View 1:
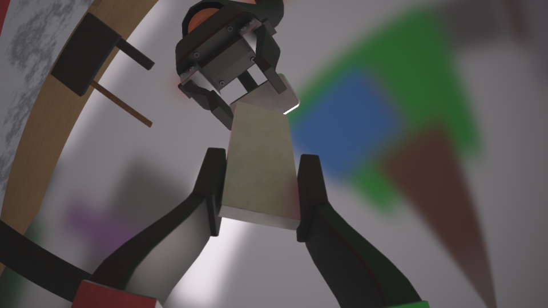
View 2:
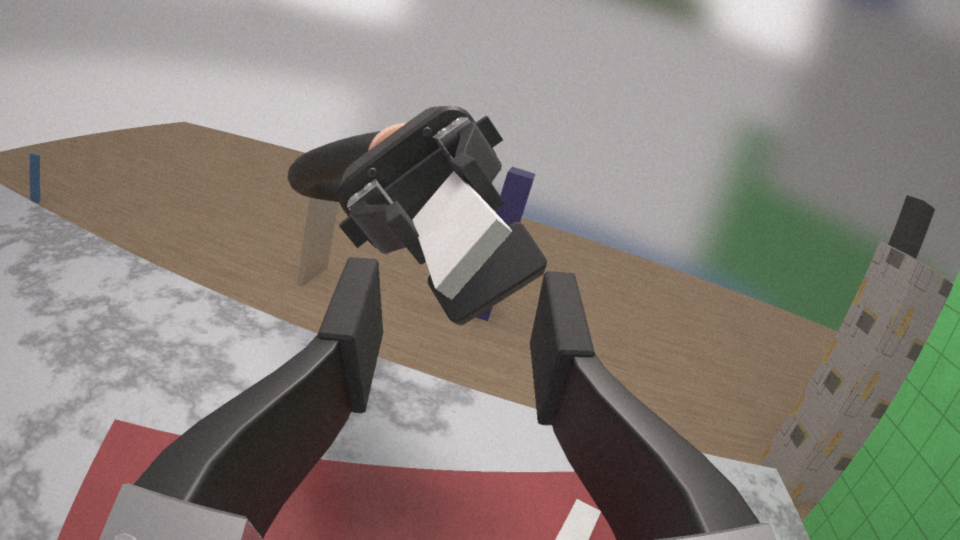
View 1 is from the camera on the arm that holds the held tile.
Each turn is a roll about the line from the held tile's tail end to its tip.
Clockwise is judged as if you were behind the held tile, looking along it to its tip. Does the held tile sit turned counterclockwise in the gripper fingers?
no
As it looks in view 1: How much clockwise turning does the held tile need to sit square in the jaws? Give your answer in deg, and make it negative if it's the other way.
-15
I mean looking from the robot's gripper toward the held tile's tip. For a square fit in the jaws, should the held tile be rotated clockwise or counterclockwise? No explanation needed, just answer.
counterclockwise
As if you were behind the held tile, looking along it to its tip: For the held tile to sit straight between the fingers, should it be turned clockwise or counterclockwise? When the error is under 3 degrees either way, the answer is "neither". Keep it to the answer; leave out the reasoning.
counterclockwise
